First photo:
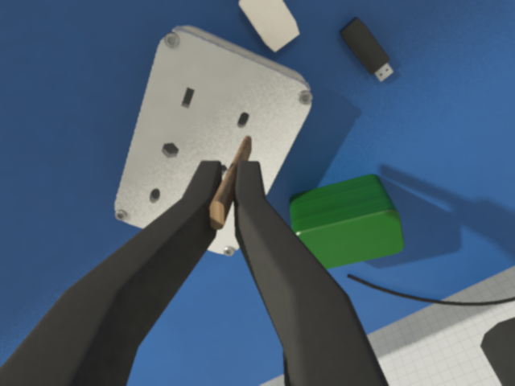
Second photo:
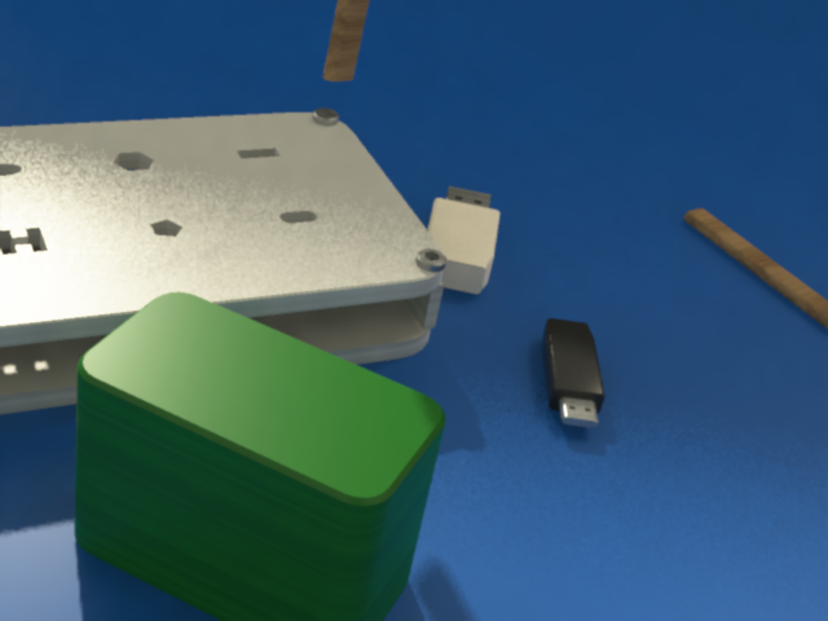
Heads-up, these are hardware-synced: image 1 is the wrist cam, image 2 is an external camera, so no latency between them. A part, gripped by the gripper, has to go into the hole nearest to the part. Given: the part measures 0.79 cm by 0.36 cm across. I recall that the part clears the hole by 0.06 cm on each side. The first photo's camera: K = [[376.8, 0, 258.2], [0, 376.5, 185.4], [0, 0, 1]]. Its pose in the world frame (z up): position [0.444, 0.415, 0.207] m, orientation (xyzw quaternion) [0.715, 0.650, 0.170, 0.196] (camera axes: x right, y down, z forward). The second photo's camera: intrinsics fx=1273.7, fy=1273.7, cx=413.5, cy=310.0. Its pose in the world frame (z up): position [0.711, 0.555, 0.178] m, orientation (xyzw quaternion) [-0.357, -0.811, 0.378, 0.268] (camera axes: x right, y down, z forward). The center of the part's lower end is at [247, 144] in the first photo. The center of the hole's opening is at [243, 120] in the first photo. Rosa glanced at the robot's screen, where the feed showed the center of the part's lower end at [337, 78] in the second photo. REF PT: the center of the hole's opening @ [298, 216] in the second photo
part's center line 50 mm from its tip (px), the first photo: [229, 186]
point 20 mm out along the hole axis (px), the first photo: [241, 135]
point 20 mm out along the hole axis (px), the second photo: [308, 141]
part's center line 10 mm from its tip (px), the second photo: [347, 33]
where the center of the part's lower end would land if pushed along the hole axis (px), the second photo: [317, 221]
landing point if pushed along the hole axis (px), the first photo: [250, 115]

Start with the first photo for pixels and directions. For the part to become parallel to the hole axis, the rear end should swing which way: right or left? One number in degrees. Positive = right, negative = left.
+5

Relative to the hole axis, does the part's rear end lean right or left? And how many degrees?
left, 5 degrees

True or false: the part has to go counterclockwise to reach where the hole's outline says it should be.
False.

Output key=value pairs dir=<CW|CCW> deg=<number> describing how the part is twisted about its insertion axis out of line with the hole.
dir=CCW deg=23

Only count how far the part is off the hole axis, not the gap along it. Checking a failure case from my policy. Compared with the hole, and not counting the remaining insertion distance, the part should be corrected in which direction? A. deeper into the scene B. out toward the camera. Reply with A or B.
A

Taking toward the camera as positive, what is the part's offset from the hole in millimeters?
3.0 mm

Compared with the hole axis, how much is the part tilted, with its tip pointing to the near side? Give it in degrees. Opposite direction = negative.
-9

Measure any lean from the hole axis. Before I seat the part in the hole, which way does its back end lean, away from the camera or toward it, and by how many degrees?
Toward the camera, by 9 degrees.
